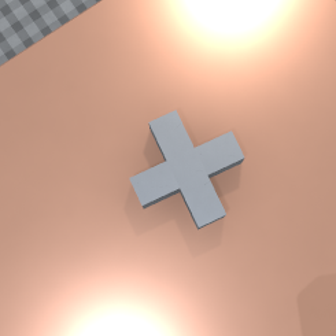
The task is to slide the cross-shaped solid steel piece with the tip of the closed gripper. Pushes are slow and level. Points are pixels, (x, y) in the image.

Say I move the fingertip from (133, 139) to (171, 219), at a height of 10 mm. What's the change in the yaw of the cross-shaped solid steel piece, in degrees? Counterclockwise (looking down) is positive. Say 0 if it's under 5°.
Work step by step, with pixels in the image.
In the image, it goes mostly down.
The center of mass is at (186, 170).
The push's line passes left of the center of mass.
Pushing down, left of the center of mass, turns it counterclockwise.
Answer: 50
